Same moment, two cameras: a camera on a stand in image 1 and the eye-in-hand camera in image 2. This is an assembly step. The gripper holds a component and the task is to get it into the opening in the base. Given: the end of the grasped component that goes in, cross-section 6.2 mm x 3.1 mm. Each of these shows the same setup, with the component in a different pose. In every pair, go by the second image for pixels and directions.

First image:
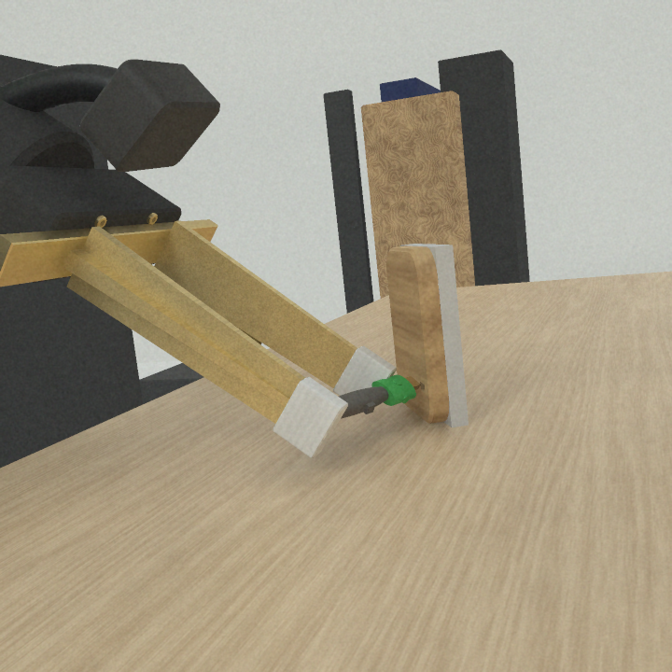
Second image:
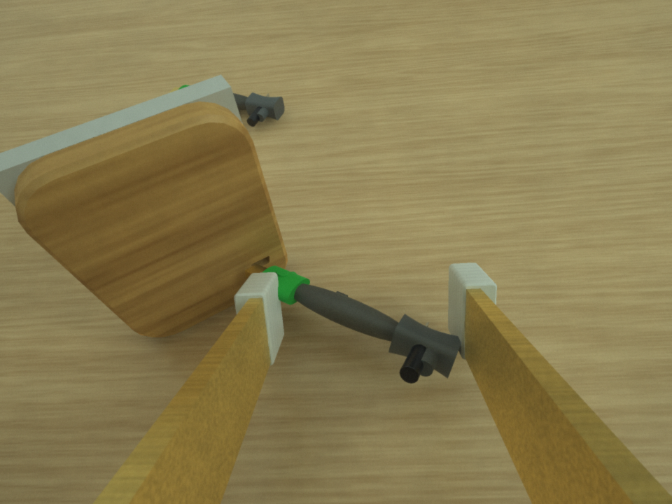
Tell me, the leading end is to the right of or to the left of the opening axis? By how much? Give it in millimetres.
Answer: left, 4 mm
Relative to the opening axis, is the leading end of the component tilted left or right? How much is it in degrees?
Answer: left, 32°
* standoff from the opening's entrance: 2 mm

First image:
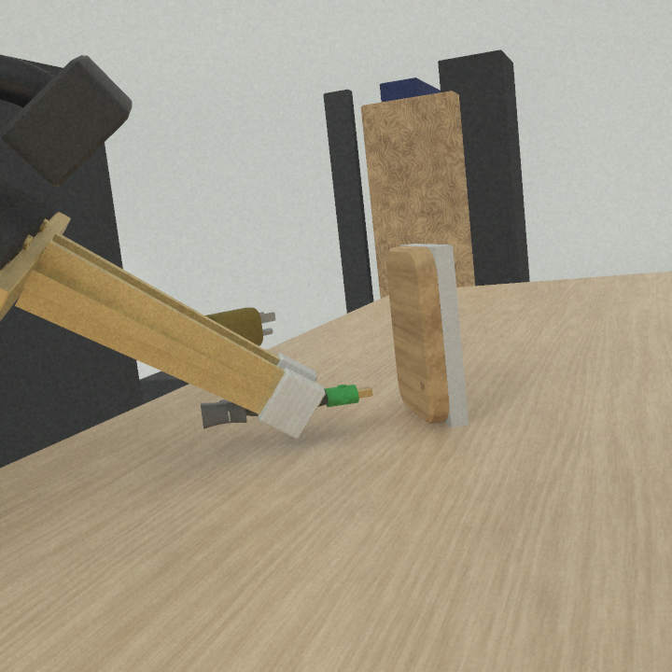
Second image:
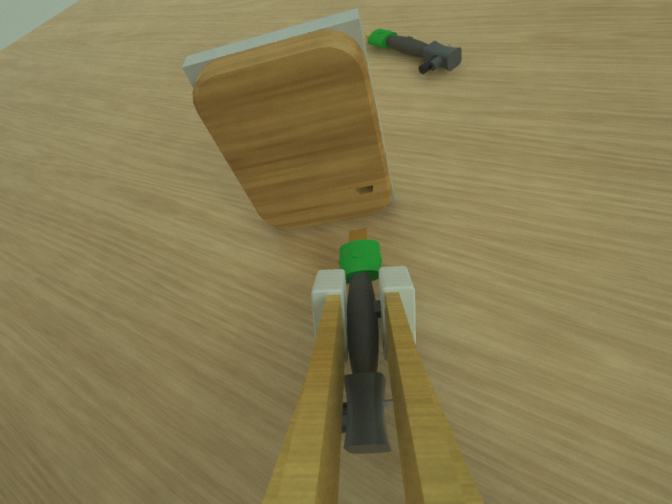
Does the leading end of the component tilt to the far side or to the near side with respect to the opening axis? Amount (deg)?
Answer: 0°
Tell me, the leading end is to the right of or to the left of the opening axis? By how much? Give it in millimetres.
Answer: left, 3 mm
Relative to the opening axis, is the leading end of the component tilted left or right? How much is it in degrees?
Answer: 0°
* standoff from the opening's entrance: 20 mm

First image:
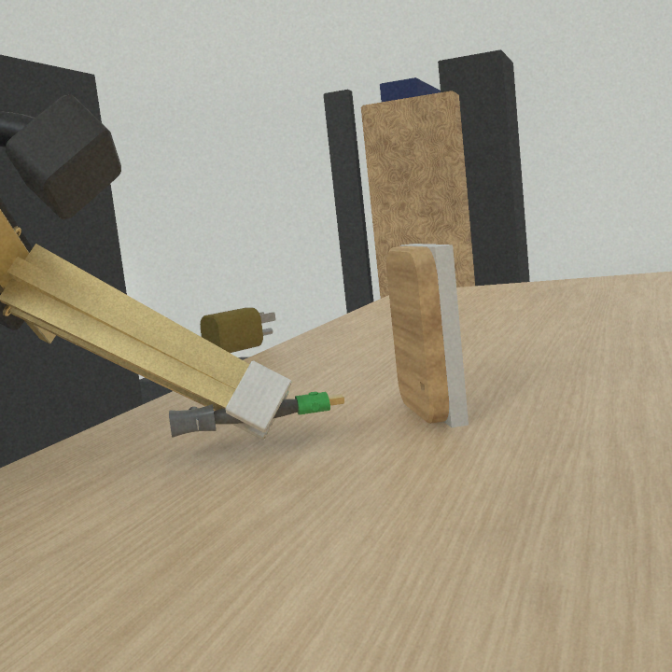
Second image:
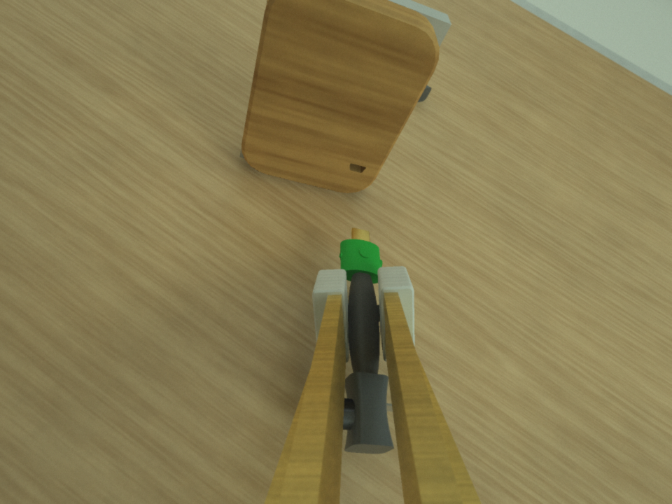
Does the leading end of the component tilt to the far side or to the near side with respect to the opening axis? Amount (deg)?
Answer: 0°
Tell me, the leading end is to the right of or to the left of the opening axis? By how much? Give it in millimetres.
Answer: 0 mm
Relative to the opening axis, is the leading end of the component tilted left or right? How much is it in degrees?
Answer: 0°
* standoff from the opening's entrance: 32 mm

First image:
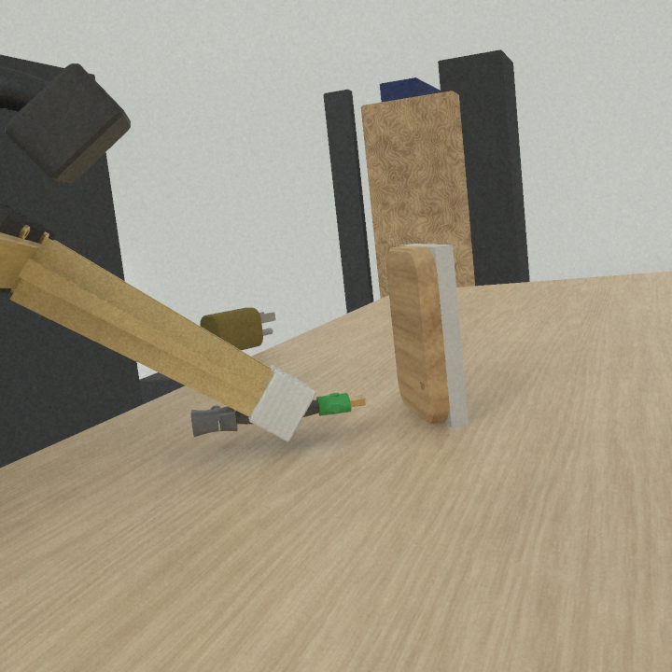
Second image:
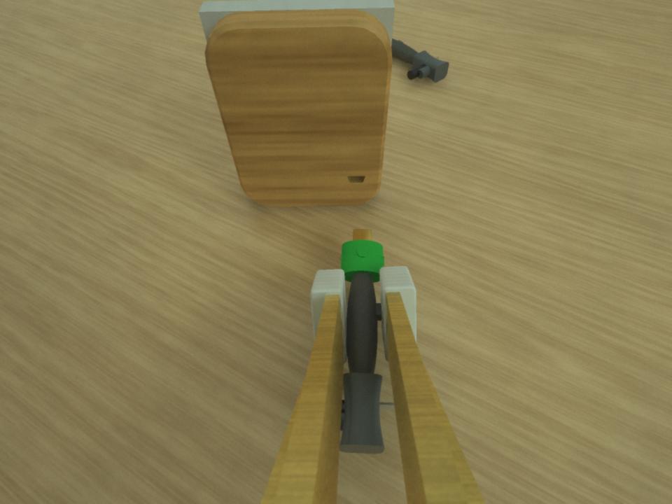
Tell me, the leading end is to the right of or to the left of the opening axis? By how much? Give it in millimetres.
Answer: right, 1 mm
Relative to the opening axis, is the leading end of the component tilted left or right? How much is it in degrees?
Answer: right, 2°
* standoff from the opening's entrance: 24 mm
